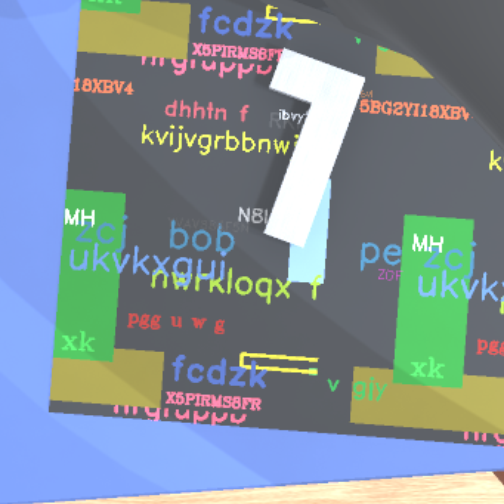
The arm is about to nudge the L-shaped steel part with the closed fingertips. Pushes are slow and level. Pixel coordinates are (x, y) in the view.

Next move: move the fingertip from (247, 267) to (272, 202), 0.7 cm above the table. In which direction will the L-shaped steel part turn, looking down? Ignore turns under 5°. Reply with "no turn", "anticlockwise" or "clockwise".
no turn
